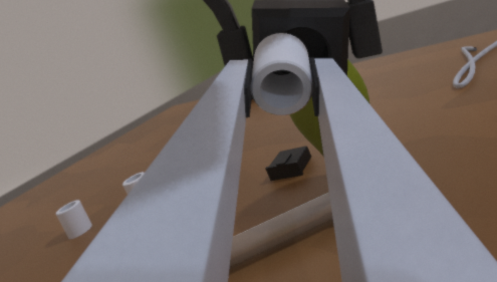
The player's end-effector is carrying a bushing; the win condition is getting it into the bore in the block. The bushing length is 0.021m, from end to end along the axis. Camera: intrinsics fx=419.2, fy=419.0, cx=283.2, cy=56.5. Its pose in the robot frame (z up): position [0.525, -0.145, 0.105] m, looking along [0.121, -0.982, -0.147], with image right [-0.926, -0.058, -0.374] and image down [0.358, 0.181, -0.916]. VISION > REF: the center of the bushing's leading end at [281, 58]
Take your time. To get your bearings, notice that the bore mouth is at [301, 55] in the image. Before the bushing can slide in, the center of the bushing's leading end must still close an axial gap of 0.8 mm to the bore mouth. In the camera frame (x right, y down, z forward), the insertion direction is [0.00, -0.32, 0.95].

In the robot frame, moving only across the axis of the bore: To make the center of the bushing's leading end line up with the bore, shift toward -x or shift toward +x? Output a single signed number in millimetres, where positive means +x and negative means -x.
-6.1
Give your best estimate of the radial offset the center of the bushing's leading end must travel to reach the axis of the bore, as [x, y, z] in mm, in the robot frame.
[-6.1, -0.3, -1.8]
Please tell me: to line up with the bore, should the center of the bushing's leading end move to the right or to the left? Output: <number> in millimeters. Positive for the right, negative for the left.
+6.3
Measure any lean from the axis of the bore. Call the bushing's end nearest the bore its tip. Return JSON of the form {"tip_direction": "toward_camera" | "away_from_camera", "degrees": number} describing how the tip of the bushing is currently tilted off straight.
{"tip_direction": "toward_camera", "degrees": 5}
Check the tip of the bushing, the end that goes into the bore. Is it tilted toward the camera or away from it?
Toward the camera
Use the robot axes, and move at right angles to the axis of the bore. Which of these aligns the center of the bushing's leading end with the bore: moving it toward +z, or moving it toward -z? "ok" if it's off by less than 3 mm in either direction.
ok
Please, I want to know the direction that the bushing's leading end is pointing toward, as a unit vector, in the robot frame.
[-0.02, -0.97, 0.24]
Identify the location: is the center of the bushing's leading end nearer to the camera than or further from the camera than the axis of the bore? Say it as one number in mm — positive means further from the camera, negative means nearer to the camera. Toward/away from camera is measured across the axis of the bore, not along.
+0.3
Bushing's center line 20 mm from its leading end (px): [281, 88]
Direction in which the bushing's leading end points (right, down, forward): [-0.01, -0.40, 0.92]
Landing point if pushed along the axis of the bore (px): [281, 57]
